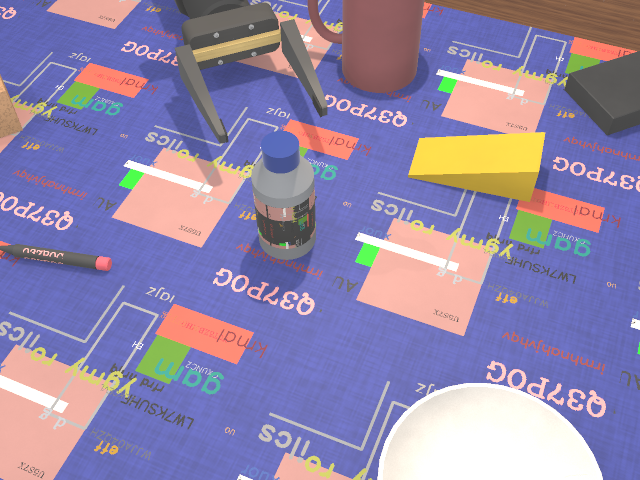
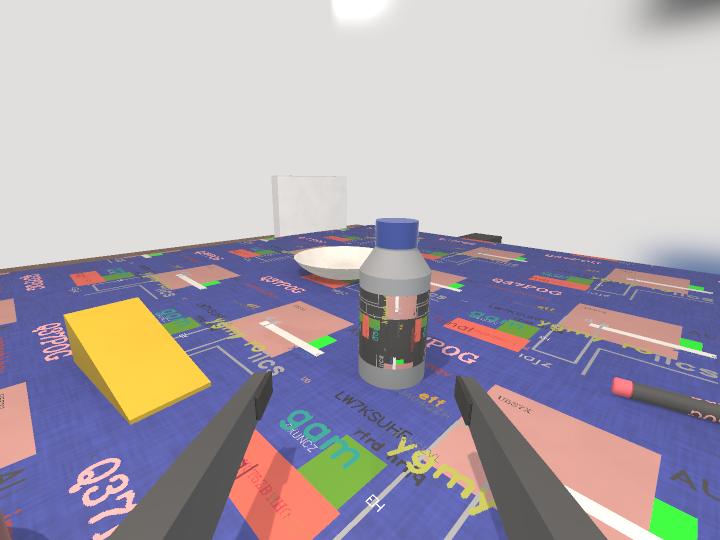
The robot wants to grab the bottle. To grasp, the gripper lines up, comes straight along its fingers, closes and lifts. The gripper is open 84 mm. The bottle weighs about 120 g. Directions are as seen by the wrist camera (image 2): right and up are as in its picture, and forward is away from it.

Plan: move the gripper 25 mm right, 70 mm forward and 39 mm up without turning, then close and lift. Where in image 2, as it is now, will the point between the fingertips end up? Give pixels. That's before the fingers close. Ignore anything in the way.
[400, 289]

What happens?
It's held firmly, and lifts cleanly.

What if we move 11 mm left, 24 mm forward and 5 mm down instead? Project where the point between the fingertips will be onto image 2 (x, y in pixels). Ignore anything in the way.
[342, 378]

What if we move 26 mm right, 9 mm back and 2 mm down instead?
[424, 395]

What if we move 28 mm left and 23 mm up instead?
[303, 333]

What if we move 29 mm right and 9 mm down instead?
[426, 402]

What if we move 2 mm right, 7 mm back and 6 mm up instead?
[368, 375]

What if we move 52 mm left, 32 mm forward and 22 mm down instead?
[268, 403]
